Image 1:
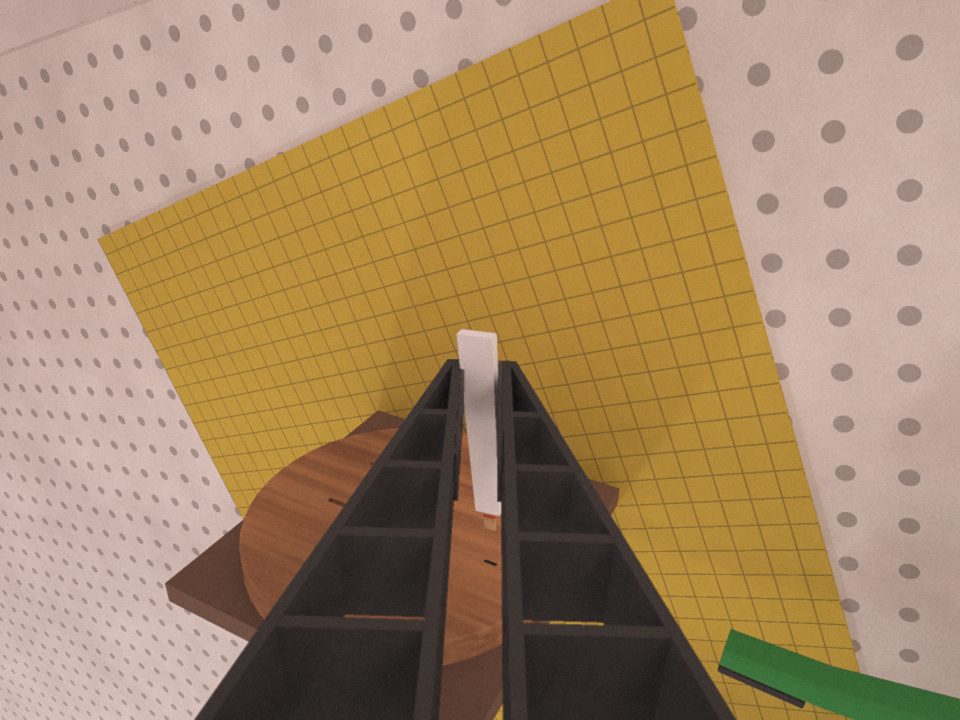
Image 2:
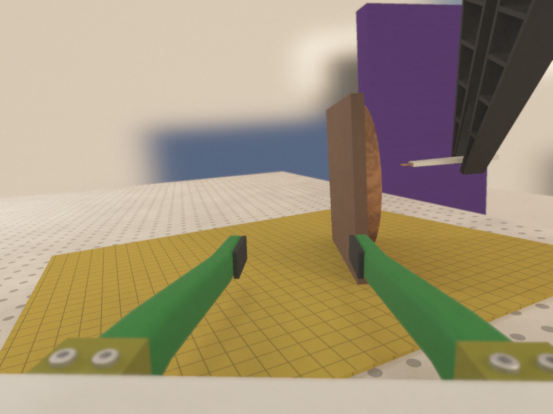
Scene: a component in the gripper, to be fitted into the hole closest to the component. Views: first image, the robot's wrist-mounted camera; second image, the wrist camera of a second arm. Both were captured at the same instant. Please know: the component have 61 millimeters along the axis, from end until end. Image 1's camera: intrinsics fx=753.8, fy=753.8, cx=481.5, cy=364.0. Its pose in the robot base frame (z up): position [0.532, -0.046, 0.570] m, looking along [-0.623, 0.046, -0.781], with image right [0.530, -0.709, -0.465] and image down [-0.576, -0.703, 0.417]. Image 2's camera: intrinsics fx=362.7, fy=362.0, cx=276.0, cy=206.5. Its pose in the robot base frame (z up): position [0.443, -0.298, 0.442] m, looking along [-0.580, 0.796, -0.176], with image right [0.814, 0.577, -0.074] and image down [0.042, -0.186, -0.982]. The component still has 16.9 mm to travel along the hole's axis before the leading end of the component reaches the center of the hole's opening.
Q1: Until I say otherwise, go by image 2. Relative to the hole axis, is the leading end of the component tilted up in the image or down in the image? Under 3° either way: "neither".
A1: neither
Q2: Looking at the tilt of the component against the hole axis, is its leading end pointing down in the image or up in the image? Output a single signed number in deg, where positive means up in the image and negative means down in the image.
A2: -1
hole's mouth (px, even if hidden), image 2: x=373, y=173
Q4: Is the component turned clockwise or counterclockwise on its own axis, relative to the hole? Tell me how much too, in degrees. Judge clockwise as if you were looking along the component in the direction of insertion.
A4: 4° counterclockwise
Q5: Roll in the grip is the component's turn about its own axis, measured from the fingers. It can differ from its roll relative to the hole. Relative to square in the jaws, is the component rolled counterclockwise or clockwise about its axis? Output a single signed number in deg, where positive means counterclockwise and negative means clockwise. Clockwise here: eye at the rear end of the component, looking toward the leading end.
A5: -23
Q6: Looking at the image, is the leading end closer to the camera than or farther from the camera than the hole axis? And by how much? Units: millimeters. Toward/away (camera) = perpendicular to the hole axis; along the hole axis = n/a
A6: 1.8 mm closer
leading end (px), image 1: x=490, y=528
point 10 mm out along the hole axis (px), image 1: x=491, y=536
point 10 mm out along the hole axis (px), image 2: x=389, y=172
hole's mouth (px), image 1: x=490, y=562
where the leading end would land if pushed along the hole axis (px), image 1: x=488, y=573
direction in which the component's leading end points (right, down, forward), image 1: [0.06, 0.89, 0.45]
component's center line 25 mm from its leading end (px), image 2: x=439, y=161
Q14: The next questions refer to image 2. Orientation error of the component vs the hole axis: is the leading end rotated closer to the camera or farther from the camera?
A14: closer
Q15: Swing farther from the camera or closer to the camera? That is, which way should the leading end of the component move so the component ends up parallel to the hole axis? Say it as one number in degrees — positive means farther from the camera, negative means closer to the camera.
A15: 5
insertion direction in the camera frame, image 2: [-1.00, 0.07, 0.02]
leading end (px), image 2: x=401, y=165
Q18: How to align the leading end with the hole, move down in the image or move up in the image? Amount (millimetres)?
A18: 4.0 mm down
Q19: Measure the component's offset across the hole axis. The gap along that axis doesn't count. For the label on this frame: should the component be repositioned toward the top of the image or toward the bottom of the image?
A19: Bottom
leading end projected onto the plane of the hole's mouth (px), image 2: x=373, y=167
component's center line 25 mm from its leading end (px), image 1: x=485, y=454
